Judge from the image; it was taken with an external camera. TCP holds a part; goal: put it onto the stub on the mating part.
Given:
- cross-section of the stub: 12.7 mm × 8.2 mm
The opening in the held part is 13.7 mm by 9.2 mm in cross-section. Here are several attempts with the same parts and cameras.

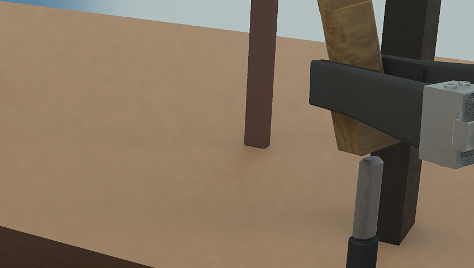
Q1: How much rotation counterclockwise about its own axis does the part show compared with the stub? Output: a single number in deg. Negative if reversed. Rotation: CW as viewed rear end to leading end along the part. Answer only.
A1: -11

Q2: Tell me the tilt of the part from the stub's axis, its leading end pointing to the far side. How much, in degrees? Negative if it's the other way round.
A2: 0

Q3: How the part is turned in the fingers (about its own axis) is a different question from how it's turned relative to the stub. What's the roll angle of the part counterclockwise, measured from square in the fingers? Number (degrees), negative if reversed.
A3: -12

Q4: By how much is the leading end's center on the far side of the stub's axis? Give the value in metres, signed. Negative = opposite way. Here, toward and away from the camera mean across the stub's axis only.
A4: -0.0008

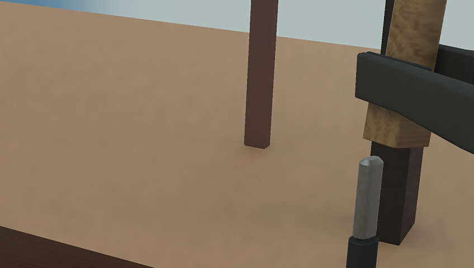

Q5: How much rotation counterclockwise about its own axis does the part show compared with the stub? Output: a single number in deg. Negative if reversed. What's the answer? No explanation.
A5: 0

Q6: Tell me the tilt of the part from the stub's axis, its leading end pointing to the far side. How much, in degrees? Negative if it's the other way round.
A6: -7

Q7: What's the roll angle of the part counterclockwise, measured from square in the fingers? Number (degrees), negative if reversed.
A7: 0

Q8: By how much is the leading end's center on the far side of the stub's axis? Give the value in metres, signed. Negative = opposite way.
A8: -0.0070
